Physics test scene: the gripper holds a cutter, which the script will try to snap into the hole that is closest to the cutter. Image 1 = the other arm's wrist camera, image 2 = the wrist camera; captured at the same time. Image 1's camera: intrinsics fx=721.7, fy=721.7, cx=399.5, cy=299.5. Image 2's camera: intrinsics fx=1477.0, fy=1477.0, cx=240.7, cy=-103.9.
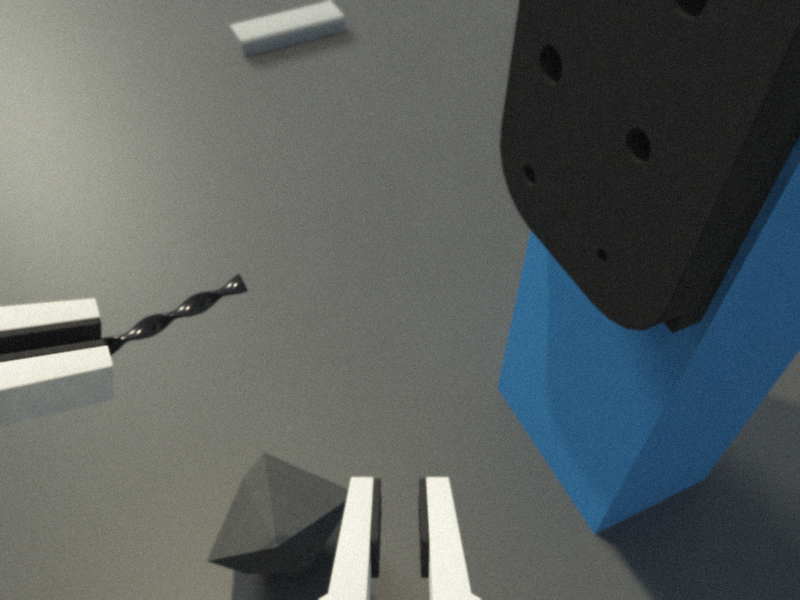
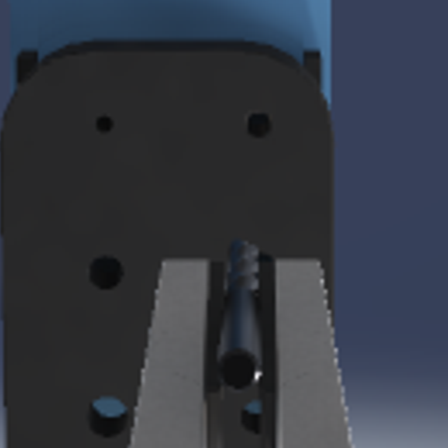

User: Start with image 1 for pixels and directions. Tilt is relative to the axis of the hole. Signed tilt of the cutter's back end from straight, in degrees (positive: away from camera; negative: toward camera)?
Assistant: +7°

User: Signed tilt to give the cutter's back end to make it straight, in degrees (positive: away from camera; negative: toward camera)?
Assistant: -7°

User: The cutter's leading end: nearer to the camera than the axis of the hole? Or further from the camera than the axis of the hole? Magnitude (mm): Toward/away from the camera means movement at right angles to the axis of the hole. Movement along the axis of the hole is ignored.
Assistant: 0.5 mm nearer

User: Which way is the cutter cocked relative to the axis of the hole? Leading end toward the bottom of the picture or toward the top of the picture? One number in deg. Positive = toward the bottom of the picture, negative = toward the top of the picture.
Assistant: -7
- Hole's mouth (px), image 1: (529, 174)
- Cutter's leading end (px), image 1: (243, 282)
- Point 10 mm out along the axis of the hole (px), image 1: (489, 187)
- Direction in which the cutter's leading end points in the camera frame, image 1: [0.89, -0.44, 0.15]
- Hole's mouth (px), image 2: (258, 124)
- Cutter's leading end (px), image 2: (244, 249)
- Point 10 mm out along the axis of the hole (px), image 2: (259, 140)
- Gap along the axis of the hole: 65.7 mm
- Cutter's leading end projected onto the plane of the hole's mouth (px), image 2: (243, 114)
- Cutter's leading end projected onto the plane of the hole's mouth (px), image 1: (534, 188)

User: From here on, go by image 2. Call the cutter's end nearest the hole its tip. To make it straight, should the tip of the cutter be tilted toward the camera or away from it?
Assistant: The tip should be tilted 10° toward the camera.

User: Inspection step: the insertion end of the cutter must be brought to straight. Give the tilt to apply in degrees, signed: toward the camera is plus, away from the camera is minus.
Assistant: 10°

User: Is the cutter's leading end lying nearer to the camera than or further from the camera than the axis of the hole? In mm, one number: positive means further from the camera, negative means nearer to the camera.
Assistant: -1.8
